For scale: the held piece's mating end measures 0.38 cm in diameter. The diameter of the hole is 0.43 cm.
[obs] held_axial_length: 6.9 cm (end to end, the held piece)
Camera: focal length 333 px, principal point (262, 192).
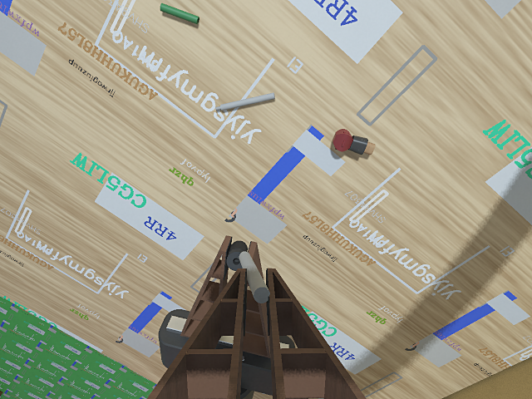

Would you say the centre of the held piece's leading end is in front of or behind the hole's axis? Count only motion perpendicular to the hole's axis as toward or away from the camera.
In front
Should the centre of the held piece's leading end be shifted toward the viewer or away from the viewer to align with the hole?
Away
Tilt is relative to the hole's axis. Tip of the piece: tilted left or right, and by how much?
Left by 8°
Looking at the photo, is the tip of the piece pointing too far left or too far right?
It's pointing too far left.
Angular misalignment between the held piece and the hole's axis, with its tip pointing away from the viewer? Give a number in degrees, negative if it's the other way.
+3
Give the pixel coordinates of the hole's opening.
(236, 261)
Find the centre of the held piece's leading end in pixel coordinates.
(243, 254)
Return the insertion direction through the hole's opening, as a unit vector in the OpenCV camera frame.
[-0.02, -0.08, 1.00]
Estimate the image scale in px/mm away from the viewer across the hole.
1.5
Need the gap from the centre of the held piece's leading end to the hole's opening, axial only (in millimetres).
3.5 mm
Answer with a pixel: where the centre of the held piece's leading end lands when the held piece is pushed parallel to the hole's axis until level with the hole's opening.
(243, 253)
